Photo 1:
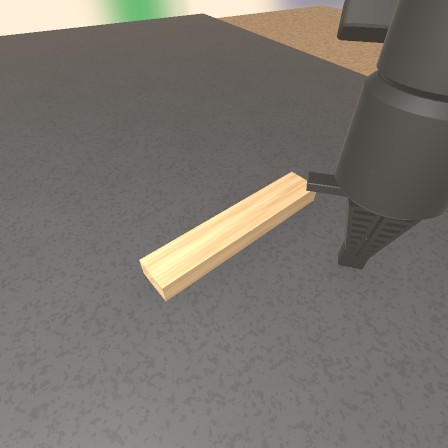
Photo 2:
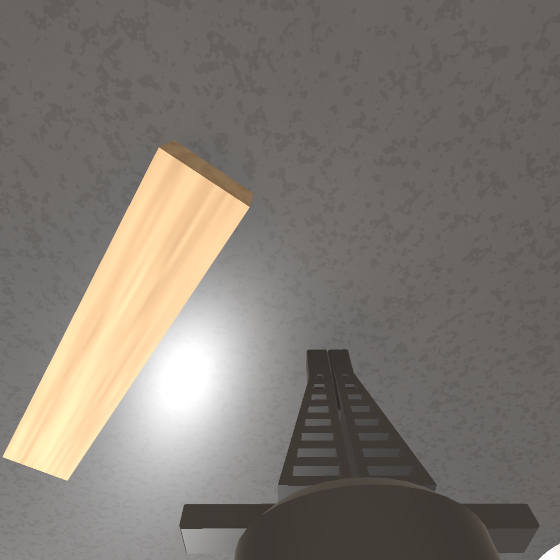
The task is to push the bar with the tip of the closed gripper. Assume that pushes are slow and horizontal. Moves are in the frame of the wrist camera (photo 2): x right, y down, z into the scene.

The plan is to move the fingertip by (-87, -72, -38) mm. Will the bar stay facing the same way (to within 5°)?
No
